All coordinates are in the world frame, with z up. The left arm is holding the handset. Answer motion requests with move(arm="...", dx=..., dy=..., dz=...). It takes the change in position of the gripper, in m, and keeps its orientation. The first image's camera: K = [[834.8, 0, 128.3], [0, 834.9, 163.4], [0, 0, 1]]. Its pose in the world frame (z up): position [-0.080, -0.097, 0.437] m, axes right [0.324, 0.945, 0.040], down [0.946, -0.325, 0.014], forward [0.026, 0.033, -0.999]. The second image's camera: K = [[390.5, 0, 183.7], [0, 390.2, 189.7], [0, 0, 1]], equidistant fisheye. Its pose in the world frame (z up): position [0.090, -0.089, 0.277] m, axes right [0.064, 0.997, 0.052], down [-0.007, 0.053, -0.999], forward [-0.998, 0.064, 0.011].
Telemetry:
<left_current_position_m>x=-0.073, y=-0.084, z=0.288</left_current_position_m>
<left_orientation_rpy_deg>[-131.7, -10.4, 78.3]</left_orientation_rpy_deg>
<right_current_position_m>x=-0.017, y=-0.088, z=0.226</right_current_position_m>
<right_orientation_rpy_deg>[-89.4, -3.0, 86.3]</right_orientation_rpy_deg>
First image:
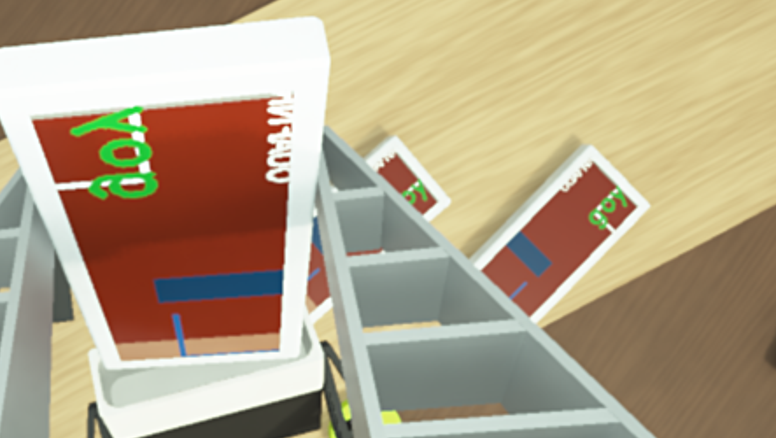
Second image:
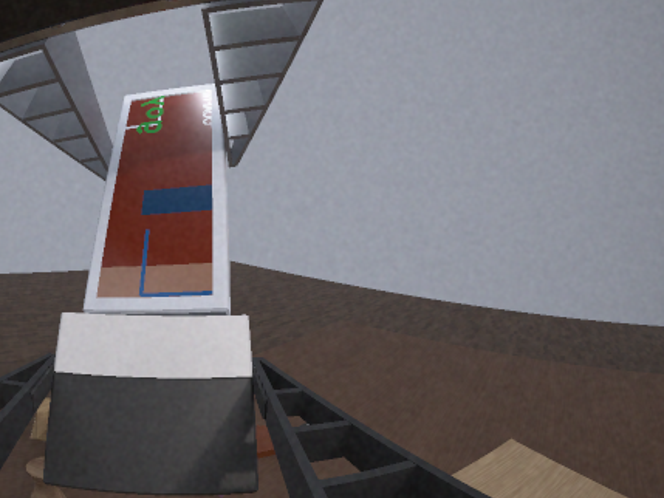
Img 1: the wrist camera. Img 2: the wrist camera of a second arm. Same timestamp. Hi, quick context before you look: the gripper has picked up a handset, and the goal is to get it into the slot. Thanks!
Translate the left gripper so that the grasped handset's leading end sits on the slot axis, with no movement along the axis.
move(arm="left", dx=0.001, dy=0.000, dz=0.001)
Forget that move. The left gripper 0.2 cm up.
move(arm="left", dx=0.000, dy=0.000, dz=0.002)
